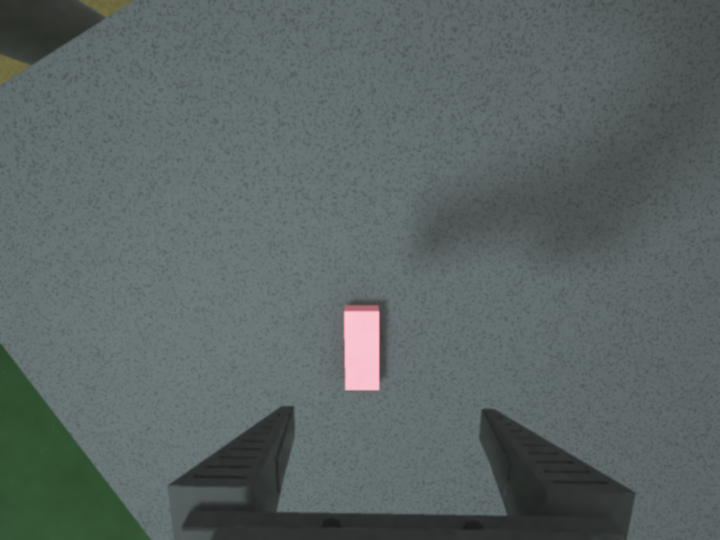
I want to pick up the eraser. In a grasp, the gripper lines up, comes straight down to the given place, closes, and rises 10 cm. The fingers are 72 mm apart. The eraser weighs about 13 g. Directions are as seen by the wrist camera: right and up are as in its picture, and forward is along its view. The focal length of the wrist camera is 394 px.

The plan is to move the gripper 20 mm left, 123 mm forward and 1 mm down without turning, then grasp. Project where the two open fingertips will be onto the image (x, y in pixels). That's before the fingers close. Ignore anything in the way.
[295, 355] and [397, 357]

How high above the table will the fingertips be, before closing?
4 mm

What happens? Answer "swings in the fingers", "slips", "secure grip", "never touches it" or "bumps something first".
secure grip

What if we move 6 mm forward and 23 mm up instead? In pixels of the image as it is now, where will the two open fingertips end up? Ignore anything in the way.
[297, 358] and [475, 360]

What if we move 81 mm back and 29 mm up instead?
[221, 431] and [616, 436]

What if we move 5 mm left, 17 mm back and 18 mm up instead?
[271, 388] and [479, 391]

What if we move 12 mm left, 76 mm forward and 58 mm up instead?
[296, 271] and [419, 273]

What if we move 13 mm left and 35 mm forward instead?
[280, 392] and [430, 394]

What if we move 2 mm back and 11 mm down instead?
[294, 451] and [481, 454]

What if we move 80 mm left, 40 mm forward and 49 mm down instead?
[146, 489] and [292, 491]

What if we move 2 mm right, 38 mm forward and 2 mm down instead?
[312, 395] and [460, 397]
